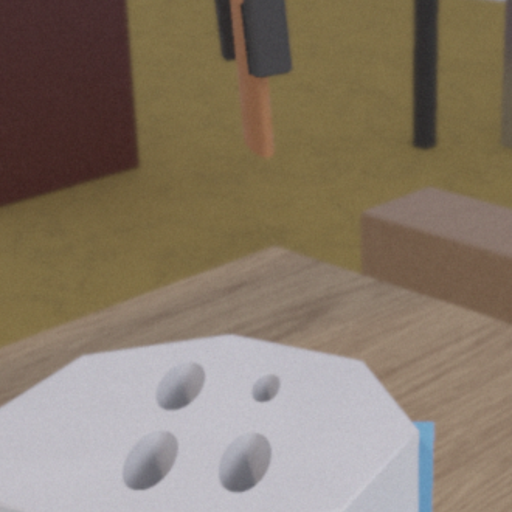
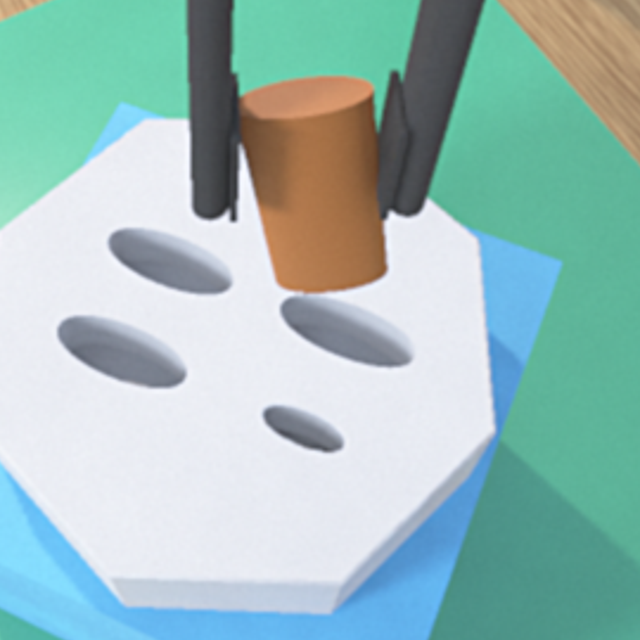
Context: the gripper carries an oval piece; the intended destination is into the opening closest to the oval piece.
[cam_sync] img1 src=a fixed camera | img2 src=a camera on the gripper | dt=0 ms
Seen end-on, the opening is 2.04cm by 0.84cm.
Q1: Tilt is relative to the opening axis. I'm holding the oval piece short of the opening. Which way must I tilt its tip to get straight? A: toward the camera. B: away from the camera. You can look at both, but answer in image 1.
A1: A

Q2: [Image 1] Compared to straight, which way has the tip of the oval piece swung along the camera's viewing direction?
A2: Away from the camera

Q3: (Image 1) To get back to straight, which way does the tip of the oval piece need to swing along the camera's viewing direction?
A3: Toward the camera

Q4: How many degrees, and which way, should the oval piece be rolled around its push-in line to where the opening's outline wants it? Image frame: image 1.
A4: 26° clockwise.

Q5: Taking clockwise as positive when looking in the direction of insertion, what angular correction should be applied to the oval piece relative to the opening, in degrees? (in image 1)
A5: 26°

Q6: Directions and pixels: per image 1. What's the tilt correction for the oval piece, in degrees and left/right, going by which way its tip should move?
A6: 3° left

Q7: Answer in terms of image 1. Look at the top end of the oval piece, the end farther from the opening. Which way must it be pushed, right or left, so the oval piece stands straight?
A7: Right

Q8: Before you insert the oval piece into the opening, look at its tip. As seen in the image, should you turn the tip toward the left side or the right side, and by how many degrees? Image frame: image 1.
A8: The left side, 3 degrees

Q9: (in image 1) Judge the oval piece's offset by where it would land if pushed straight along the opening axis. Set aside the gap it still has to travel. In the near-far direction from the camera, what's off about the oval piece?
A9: It's too far from the camera.
